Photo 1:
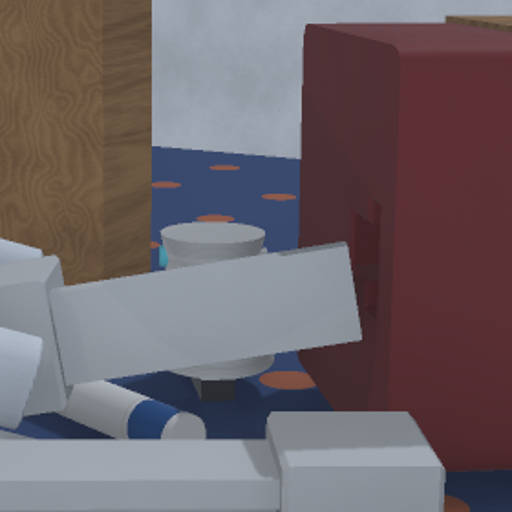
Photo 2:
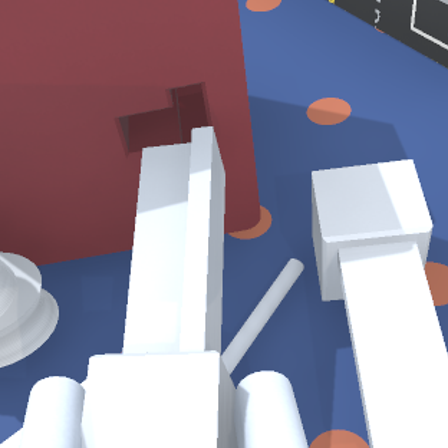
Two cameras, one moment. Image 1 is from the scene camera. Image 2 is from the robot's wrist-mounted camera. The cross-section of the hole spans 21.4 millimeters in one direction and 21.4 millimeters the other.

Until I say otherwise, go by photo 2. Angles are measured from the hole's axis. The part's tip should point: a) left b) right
a

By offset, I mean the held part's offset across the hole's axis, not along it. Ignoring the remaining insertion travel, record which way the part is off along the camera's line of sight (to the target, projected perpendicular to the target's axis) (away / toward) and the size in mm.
Away, 5.7 mm

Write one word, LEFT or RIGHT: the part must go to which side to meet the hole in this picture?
LEFT

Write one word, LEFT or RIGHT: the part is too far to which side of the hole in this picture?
RIGHT

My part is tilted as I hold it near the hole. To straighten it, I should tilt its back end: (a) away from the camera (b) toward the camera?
b

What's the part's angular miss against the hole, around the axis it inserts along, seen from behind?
3 degrees counterclockwise
